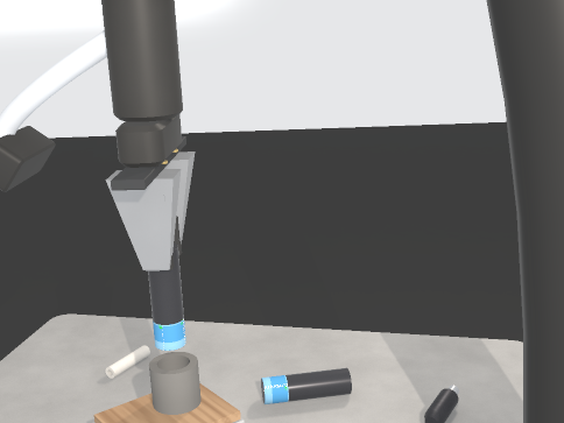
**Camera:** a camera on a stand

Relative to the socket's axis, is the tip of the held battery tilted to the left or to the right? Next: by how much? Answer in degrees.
0 degrees
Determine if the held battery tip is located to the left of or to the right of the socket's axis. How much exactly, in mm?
left, 0.7 mm
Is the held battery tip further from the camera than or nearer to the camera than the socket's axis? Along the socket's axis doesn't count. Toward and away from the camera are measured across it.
further
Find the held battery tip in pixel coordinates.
(170, 344)
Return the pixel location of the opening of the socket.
(173, 362)
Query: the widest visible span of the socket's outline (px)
33 px
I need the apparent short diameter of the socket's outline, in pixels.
15 px
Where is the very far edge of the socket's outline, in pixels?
(172, 355)
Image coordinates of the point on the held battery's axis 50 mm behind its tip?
(164, 275)
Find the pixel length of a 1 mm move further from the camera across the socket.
0.7
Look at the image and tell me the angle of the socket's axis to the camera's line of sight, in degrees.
63 degrees
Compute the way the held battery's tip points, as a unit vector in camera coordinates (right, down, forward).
[0.03, 0.95, 0.32]
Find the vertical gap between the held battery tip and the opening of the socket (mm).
11.1 mm
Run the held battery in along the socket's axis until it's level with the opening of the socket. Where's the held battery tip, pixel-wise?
(172, 358)
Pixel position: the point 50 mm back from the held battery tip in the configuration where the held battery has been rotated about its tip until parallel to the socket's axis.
(164, 275)
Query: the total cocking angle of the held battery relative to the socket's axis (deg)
0 degrees
